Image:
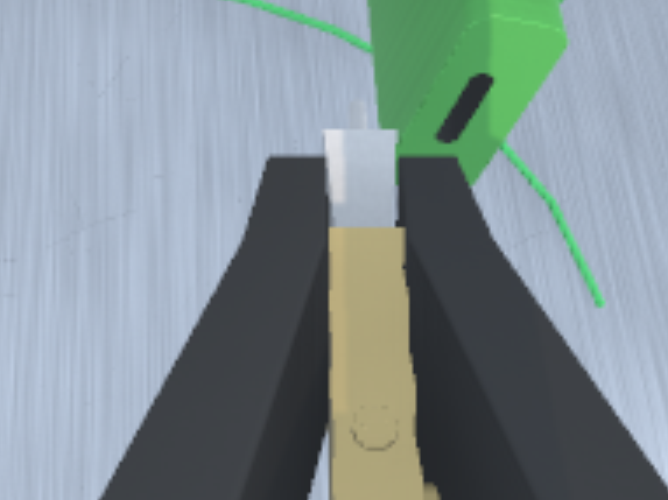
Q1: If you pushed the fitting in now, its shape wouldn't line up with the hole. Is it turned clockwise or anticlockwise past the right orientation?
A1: It's turned anticlockwise past it.
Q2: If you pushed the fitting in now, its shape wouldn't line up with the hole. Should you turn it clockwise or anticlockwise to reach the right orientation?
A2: Turn it clockwise.
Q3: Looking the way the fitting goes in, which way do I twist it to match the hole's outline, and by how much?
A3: Clockwise, 17°
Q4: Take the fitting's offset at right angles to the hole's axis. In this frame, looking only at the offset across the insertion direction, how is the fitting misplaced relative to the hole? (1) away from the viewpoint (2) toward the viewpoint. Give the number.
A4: 2
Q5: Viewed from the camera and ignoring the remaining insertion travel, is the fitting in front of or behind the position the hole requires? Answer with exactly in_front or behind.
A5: in_front
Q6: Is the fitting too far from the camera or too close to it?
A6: Too close to the camera, by 4.3 mm.
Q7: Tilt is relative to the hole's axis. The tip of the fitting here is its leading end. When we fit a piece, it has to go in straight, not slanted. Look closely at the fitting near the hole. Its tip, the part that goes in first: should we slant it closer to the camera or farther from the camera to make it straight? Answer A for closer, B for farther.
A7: A
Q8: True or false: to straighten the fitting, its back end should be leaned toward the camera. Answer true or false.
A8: false
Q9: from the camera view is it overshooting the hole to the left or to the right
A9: to the left
